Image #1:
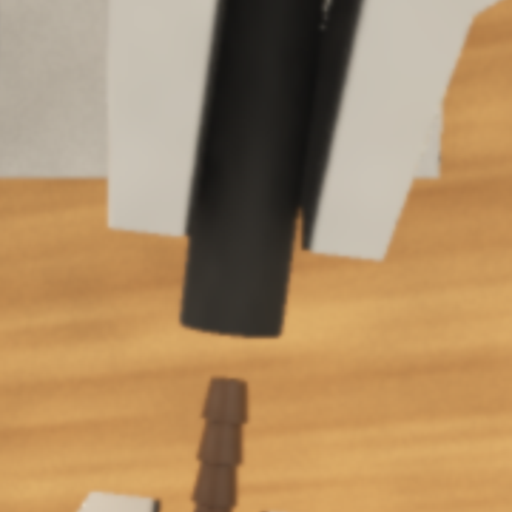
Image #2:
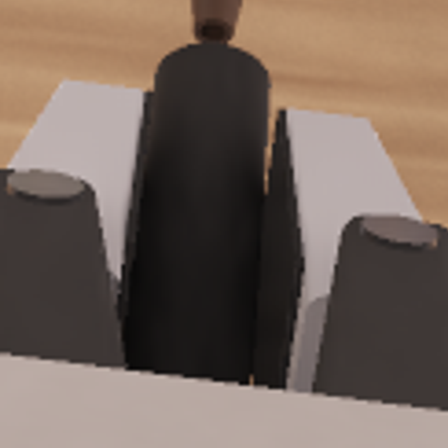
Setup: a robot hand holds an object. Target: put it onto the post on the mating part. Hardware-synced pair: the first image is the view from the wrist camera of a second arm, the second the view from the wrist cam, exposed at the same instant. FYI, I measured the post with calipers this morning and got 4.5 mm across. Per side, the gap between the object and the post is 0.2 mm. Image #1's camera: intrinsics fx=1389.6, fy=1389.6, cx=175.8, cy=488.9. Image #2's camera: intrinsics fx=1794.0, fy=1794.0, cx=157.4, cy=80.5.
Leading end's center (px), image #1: (230, 330)
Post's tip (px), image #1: (229, 379)
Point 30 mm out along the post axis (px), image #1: (270, 42)
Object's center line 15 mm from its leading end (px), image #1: (250, 165)
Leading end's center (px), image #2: (212, 80)
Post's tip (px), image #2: (213, 32)
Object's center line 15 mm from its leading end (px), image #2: (199, 223)
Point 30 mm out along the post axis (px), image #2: (182, 340)
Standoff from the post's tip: 4.4 mm
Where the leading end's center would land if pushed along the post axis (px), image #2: (216, 40)
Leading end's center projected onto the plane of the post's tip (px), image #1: (224, 377)
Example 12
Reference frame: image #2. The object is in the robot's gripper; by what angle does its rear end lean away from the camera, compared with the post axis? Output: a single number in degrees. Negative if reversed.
-3
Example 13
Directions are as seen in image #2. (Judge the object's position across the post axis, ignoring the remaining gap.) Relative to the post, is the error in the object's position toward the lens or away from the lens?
Away from the lens
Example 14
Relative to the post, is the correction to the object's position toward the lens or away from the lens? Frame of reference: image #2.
Toward the lens
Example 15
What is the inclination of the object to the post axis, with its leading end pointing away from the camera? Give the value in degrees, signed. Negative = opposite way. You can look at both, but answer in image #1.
3
